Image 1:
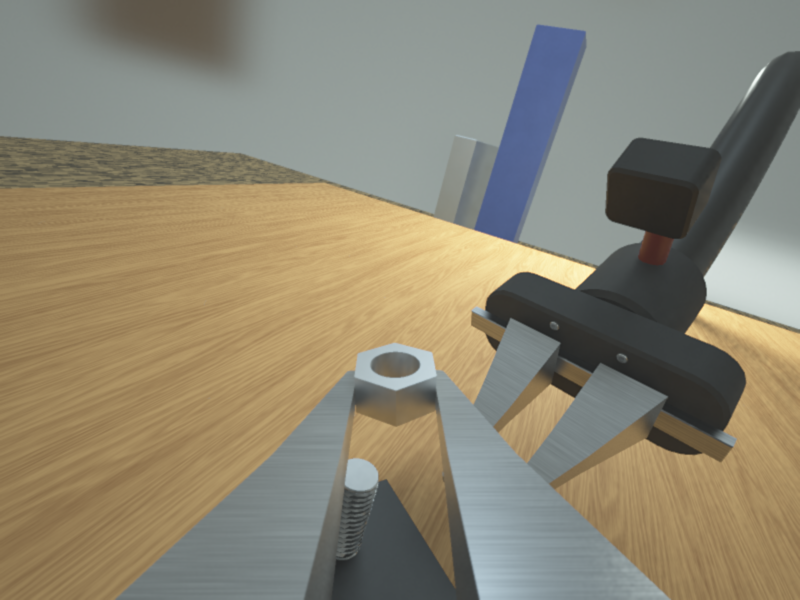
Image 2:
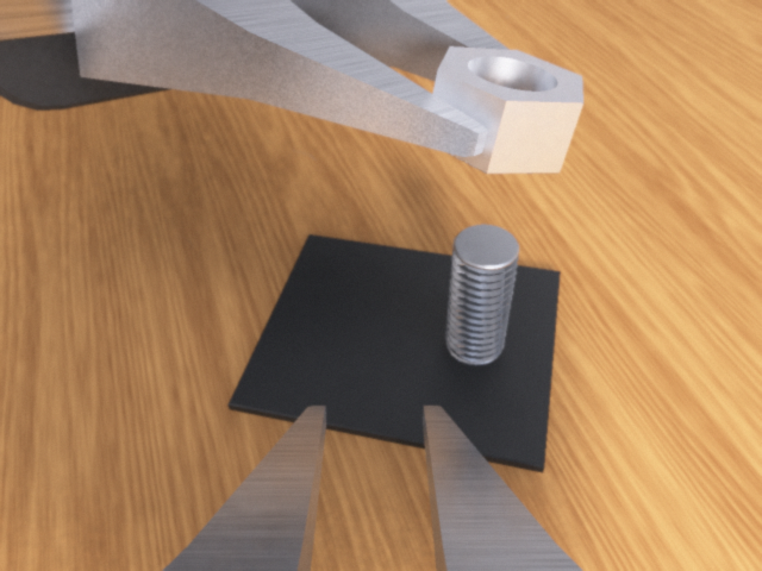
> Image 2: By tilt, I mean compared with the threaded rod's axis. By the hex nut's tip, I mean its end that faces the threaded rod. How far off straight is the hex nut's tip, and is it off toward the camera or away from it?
10°, toward the camera
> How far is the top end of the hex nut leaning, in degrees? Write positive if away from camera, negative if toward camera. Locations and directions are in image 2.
+10°
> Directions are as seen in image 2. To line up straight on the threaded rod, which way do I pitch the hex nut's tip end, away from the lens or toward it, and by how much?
Away from the lens, 10°
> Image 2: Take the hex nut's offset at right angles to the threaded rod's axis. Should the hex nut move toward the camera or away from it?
away
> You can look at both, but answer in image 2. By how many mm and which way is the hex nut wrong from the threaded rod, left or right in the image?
1 mm left
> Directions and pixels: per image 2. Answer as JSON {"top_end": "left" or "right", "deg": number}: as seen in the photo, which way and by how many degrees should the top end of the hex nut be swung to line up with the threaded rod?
{"top_end": "left", "deg": 8}
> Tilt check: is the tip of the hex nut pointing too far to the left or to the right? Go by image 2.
left
